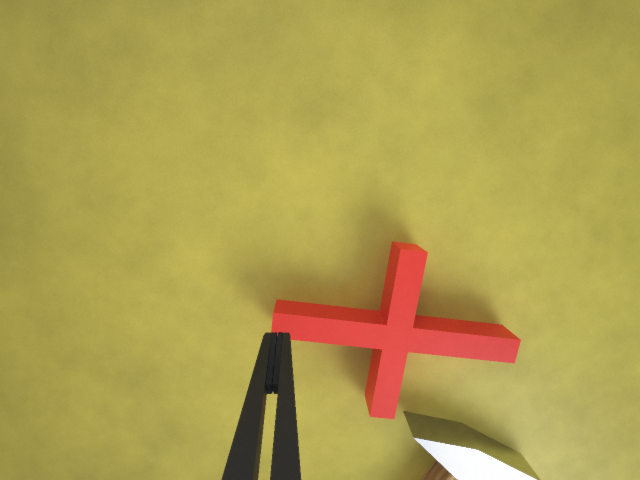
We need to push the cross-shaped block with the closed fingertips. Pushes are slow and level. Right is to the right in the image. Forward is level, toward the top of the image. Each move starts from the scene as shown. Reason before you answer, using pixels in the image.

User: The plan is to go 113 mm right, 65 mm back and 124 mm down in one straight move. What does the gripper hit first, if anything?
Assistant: Path of the gripper's tip: (277, 336) to (450, 334)
Height above the table: 129 mm to 4 mm
After 151 mm, a finger hits the cross-shaped block at (438, 336).
Answer: The cross-shaped block

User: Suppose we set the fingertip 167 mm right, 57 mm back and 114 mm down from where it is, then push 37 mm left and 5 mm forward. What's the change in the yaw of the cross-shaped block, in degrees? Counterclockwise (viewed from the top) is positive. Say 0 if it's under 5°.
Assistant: Center of mass: (393, 330)
Path: (533, 330) to (482, 324)
Looking along the push, its line passes 13 mm right of the center of mass.
The fingertip meets that side 64° from head-on, so it slides along it, and the force ends up near the center of mass.
Answer: 0
